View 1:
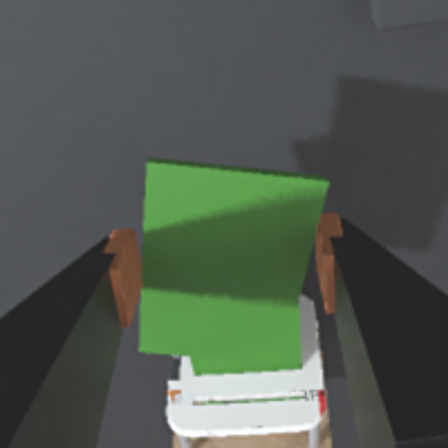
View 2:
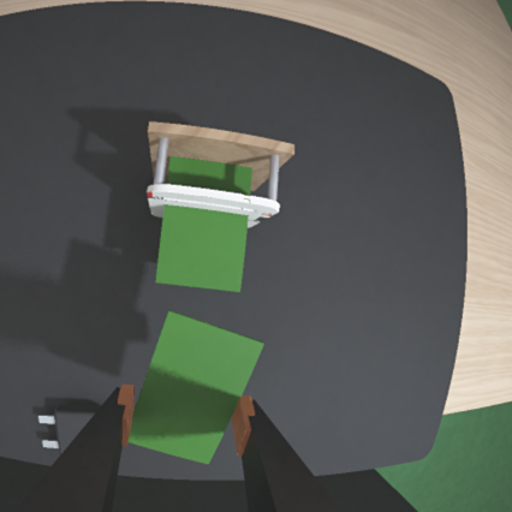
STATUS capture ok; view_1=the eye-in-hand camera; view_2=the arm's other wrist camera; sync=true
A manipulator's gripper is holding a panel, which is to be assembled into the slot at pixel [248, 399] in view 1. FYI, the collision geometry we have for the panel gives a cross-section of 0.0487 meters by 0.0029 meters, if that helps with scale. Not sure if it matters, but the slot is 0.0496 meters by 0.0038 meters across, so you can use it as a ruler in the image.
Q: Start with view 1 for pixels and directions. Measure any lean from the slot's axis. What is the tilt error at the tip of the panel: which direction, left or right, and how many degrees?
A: Left, 14°
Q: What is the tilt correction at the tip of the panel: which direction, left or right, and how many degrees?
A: Right, 14°
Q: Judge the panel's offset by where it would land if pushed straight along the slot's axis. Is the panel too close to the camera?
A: Yes.
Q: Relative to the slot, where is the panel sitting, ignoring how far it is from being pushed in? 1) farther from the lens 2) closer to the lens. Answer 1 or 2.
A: 2
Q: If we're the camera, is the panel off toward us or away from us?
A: toward us
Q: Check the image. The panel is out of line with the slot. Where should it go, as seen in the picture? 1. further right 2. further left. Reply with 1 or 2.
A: 1
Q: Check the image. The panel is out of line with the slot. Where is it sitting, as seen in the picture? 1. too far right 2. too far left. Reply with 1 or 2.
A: 2
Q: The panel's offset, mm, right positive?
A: -11 mm
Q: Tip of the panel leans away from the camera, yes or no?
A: No
